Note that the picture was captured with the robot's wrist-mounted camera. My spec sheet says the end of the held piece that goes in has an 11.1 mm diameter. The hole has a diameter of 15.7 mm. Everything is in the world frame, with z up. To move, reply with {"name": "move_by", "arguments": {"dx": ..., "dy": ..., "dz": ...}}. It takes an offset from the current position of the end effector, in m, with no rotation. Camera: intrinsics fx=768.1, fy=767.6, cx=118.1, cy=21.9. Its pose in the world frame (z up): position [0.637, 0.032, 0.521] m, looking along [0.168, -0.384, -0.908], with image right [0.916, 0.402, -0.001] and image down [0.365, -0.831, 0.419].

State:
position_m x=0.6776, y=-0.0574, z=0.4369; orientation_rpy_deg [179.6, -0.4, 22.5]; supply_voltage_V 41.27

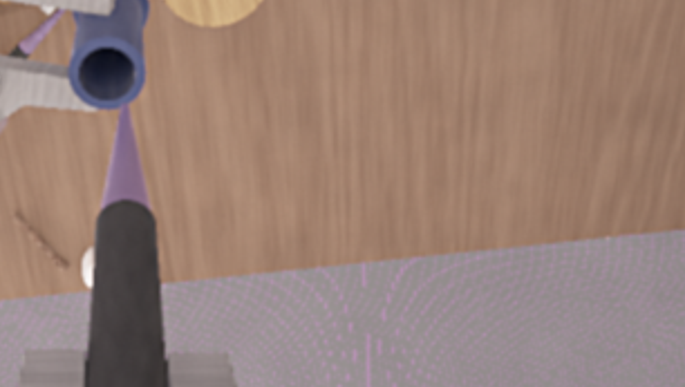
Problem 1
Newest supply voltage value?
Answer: 41.27 V
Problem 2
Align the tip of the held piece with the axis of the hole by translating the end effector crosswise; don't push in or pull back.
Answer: {"name": "move_by", "arguments": {"dx": -0.0074, "dy": 0.0048, "dz": -0.0010}}
